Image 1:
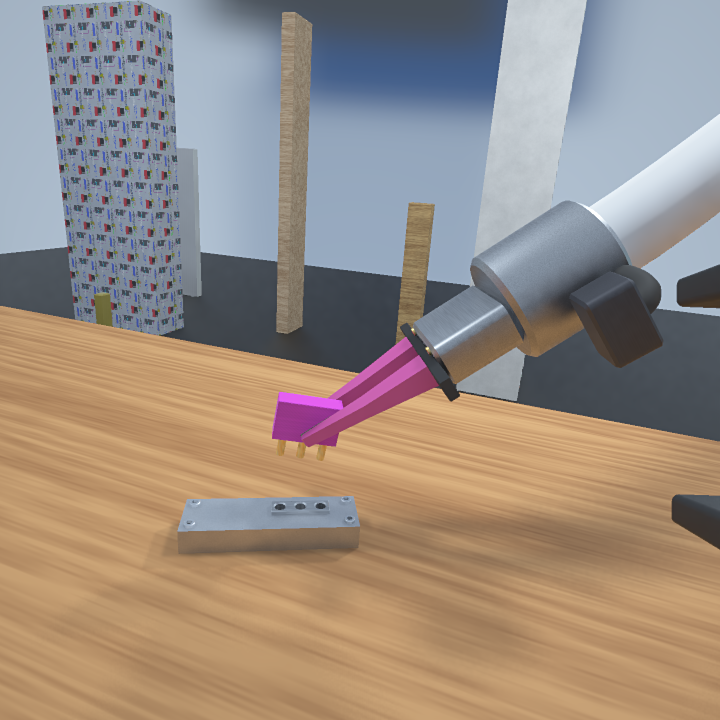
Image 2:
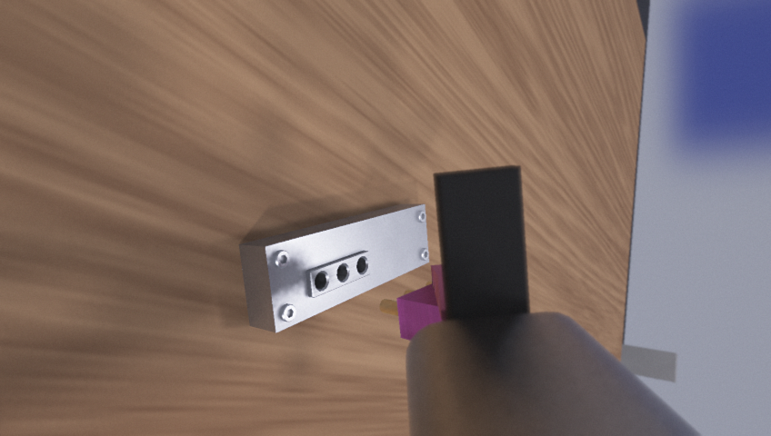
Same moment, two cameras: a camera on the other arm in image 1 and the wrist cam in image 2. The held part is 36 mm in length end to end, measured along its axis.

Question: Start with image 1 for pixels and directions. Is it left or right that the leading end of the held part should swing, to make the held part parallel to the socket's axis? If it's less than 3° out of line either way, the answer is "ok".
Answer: right

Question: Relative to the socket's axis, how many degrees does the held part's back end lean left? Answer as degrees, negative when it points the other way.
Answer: -8

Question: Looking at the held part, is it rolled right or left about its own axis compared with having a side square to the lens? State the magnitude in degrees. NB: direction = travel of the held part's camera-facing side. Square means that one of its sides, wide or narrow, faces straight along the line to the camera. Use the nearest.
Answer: right, 7°
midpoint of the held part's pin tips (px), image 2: (407, 295)

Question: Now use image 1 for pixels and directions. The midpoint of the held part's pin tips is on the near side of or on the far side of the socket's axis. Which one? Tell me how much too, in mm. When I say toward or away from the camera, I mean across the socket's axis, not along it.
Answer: far side, 6.1 mm

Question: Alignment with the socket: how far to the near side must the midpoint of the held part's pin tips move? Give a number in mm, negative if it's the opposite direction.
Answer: 6.1
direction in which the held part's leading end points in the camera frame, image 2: [-0.70, -0.02, 0.71]
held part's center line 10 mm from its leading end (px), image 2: (429, 299)
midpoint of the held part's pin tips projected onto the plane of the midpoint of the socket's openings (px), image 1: (298, 499)
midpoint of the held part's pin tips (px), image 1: (300, 456)
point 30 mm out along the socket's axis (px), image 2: (405, 280)
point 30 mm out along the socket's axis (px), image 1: (302, 461)
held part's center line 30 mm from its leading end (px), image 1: (309, 410)
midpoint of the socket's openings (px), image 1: (300, 505)
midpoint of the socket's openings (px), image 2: (343, 272)
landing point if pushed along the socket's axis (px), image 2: (346, 287)

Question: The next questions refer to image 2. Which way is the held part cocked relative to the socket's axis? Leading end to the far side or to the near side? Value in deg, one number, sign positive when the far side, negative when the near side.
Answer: 8

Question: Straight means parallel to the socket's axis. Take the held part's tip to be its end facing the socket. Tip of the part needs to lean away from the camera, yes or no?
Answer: No
